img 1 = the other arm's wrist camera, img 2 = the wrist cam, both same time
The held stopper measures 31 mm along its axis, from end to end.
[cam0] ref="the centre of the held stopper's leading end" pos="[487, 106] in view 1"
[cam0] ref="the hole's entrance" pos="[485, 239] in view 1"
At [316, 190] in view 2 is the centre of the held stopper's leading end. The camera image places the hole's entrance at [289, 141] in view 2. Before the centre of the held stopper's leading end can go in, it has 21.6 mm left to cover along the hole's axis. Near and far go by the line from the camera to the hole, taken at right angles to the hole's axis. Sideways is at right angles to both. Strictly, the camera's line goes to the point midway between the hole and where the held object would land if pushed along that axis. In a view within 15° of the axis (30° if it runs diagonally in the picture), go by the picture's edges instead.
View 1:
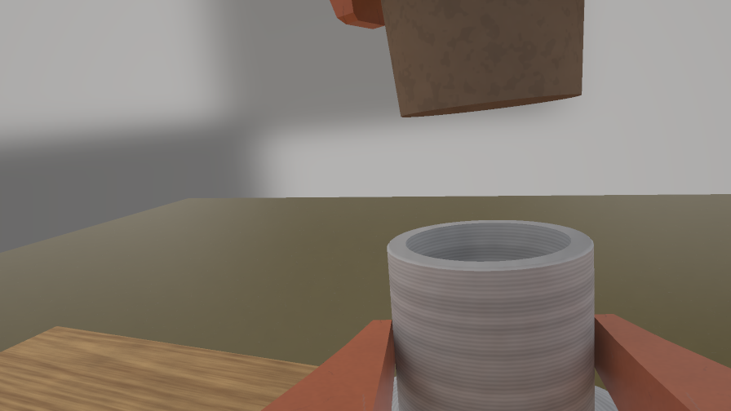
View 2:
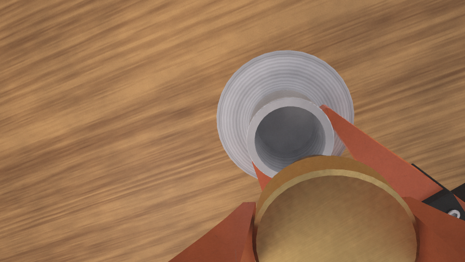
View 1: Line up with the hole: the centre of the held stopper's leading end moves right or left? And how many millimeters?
Left, 1.1 mm
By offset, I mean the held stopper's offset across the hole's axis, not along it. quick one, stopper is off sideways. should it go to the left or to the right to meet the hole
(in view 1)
to the left
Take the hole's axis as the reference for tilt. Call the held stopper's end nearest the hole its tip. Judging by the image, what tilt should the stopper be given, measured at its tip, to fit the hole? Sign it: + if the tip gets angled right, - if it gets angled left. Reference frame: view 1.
-2.1°
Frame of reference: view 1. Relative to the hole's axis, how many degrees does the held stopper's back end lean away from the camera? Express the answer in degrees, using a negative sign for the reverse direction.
1.0
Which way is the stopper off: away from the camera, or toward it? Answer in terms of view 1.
toward
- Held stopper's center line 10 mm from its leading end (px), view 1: [481, 31]
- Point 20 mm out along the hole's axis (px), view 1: [480, 119]
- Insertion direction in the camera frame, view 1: [0.08, 0.98, 0.16]
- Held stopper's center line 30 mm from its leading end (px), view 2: [332, 245]
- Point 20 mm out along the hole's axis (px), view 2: [294, 157]
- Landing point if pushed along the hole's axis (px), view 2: [307, 167]
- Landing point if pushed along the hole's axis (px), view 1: [492, 259]
